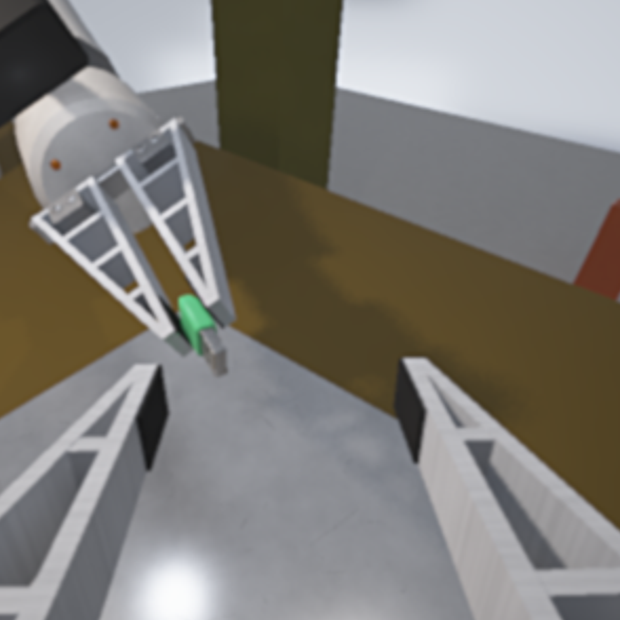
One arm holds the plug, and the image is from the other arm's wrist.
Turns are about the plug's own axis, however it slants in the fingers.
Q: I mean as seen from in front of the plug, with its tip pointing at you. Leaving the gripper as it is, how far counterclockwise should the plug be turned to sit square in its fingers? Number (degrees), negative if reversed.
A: 28
